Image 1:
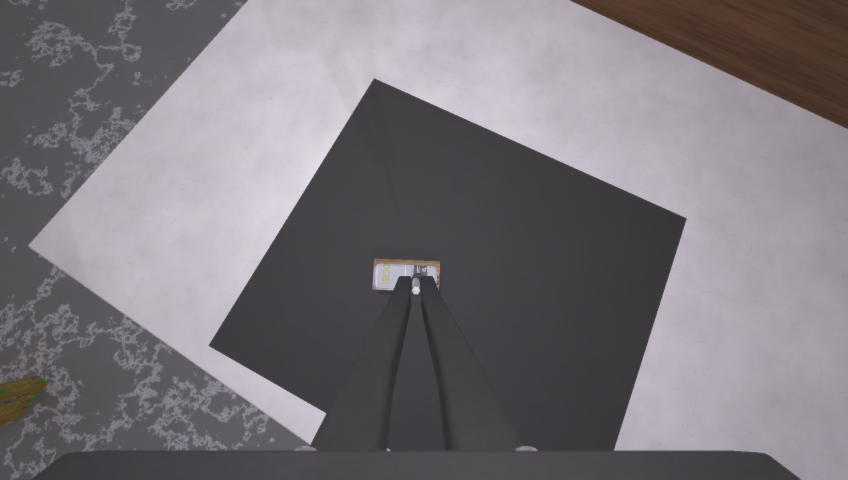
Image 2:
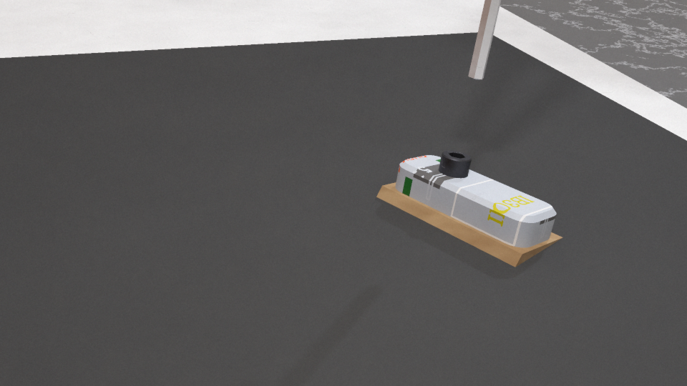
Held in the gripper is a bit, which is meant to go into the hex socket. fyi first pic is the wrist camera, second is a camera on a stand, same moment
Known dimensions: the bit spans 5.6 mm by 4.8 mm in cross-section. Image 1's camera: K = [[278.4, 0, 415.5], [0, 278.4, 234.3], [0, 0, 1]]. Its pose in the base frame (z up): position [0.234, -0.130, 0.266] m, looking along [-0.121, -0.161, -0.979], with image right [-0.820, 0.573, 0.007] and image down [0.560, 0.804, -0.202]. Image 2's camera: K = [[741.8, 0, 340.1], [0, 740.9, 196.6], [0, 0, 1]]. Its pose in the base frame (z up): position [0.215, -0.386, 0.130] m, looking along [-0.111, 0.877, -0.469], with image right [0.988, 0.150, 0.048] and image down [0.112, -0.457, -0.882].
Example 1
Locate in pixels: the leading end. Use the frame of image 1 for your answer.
(415, 281)
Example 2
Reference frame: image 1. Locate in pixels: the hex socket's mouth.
(417, 279)
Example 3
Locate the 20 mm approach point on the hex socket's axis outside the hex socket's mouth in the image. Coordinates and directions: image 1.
(418, 282)
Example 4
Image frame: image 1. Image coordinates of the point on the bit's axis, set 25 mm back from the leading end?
(415, 285)
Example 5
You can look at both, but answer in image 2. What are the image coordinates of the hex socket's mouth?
(456, 155)
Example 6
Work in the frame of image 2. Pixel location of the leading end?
(475, 78)
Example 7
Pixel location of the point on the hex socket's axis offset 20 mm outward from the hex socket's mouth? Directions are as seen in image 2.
(468, 102)
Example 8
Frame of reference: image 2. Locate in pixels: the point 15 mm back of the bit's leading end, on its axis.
(485, 35)
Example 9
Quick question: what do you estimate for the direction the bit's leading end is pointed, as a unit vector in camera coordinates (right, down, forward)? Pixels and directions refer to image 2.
[-0.15, 0.91, 0.38]
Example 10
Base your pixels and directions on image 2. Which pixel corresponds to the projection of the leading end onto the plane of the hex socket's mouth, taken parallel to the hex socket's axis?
(457, 157)
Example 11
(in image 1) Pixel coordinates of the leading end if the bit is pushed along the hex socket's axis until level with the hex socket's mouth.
(415, 277)
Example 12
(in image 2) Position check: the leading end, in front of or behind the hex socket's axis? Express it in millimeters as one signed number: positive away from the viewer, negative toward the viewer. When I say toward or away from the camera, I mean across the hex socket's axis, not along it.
-2.5
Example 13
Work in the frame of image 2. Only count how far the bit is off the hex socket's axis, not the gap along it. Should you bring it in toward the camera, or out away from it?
Out away from it
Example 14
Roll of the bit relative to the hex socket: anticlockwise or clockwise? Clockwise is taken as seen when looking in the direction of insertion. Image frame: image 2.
anticlockwise
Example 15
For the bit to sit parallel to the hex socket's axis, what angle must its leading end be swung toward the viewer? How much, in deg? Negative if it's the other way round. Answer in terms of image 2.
0.3
